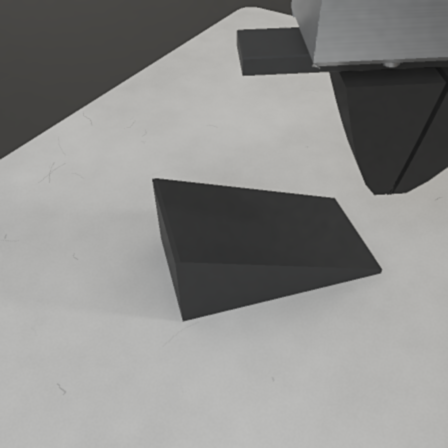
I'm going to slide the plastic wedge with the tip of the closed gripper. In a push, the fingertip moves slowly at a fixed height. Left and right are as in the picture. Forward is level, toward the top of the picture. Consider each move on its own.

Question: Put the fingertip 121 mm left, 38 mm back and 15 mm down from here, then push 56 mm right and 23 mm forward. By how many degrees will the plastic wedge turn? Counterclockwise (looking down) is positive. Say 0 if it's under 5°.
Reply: 13

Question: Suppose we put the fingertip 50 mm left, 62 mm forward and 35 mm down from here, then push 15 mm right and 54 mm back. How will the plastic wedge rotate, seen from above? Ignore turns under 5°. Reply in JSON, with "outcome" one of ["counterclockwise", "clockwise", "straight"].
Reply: {"outcome": "clockwise"}

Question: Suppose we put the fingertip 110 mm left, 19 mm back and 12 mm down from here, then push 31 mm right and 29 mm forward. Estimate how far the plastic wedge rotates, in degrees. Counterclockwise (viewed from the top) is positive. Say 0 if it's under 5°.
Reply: -18
